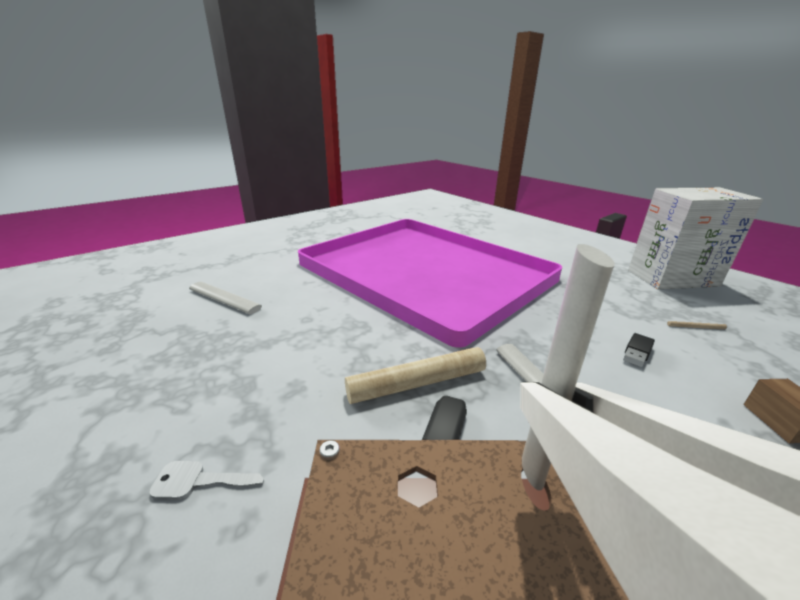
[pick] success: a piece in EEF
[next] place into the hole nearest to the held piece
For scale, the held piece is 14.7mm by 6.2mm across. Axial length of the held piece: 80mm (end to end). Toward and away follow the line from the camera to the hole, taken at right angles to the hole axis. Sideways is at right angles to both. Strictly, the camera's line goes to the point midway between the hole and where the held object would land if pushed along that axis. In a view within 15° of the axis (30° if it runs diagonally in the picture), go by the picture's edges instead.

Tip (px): (532,470)
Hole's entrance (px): (535,485)
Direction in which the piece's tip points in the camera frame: [-0.02, 0.87, 0.49]
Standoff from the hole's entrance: 0 mm
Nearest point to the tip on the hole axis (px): (536,485)
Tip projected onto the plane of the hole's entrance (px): (532,471)

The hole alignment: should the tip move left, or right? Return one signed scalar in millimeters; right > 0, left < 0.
2

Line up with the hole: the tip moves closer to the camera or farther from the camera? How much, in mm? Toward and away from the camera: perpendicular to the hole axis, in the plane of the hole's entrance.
Closer, 5 mm

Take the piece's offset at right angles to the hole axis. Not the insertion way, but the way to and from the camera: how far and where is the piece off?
5 mm too far from the camera

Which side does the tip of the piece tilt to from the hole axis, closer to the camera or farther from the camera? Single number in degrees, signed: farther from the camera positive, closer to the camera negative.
0

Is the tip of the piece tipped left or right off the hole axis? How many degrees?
0°

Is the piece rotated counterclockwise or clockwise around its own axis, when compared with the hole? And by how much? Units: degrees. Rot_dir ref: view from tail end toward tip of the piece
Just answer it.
0°

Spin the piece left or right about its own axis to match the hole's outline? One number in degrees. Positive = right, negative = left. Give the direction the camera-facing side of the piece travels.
0
